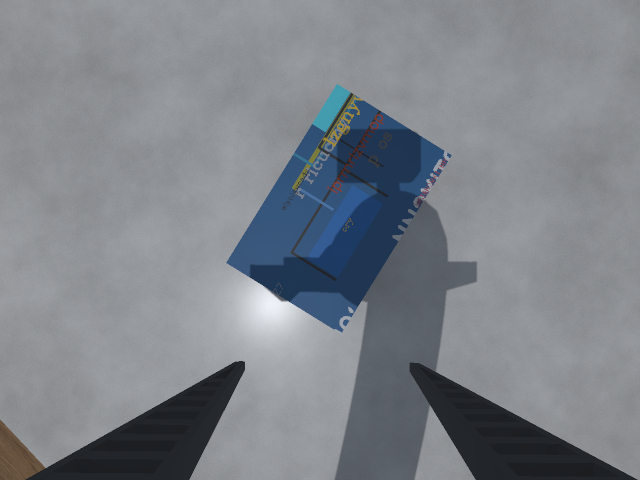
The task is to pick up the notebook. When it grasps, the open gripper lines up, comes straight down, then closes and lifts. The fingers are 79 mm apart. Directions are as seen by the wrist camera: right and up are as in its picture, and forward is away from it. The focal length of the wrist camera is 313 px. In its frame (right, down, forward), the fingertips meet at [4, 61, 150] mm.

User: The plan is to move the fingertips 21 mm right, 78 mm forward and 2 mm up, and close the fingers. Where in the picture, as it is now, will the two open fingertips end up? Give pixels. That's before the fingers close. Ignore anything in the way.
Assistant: [299, 320] and [407, 321]

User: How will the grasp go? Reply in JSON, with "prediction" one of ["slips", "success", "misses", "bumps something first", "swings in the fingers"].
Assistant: {"prediction": "slips"}

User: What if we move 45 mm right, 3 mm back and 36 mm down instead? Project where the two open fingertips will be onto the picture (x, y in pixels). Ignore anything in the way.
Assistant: [338, 443] and [505, 445]

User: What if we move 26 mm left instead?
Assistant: [191, 365] and [355, 366]
